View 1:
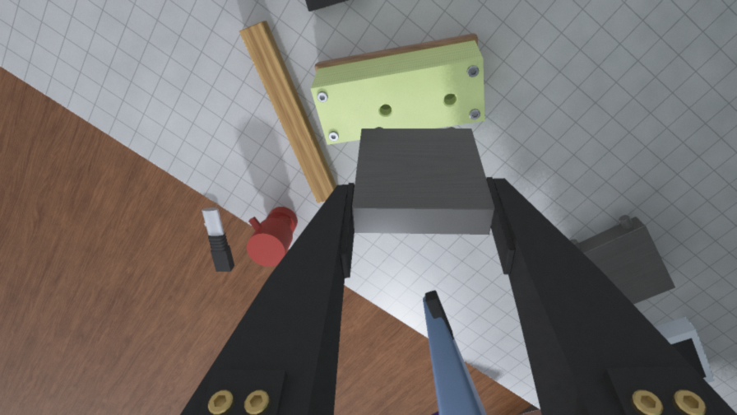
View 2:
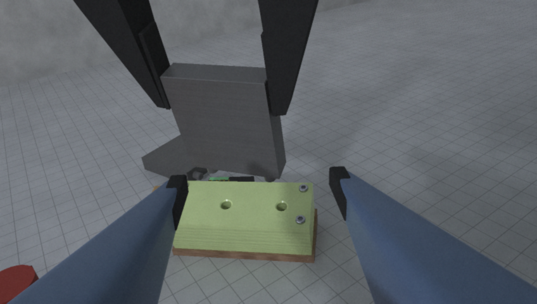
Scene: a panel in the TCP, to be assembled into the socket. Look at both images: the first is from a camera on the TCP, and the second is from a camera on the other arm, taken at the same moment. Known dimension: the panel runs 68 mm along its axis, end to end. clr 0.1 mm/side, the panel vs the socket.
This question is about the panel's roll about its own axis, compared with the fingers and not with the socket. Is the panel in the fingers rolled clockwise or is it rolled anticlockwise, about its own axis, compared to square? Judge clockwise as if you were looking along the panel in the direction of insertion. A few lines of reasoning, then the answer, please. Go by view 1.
Across its leading end, its midline runs from [372, 132] to [457, 132]
Square in the fingers, that would run from [372, 134] to [457, 130]
So it's rolled about 3° clockwise
Answer: clockwise
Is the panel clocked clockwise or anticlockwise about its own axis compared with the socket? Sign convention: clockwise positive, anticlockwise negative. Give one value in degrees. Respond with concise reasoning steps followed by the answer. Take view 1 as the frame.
Across its leading end, its midline runs from [372, 132] to [457, 132]
Matched to the socket, that would run from [373, 138] to [457, 125]
So it's rolled about 10° clockwise
Answer: 10
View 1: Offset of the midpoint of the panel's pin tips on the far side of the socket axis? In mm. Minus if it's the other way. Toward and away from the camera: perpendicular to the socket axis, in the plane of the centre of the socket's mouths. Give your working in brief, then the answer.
View 1: leading end at [414, 132], socket at [417, 105]
View 2: leading end at [241, 174], socket at [253, 205]
Let g be the gap along the axis, d the offset away from view 1's camera, and s the offset to the right in view 1
s ≈ -2.7 mm
In view 1 it looks 13.0 mm out along the axis: 0.44 g + 0.9 d + 0.01 s = 13.0
In view 2 it looks 19.0 mm out along the axis: 0.65 g - 0.7 d - 0.29 s = 19.0
Solving: g = 28.6 mm, d = 0.5 mm
Answer: 0.5
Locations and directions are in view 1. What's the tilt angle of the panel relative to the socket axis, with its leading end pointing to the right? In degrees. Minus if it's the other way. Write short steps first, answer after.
Leading end at [414, 132]
50 mm back along its center line: [419, 192]
If it were straight, that would be at [419, 192]
The difference has a component of 0.0 px to the left
At about 2.43 px/mm, that's 0.0 / 2.43 = 0.0 mm
Its back end leans asin(0.0 / 50) = 0° that way
Answer: 0
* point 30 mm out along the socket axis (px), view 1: [420, 132]
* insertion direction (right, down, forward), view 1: [0.05, -0.64, 0.77]
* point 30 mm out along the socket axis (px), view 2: [245, 172]
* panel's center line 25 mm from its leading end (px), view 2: [233, 142]
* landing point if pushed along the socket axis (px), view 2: [249, 205]
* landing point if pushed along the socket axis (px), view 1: [412, 106]
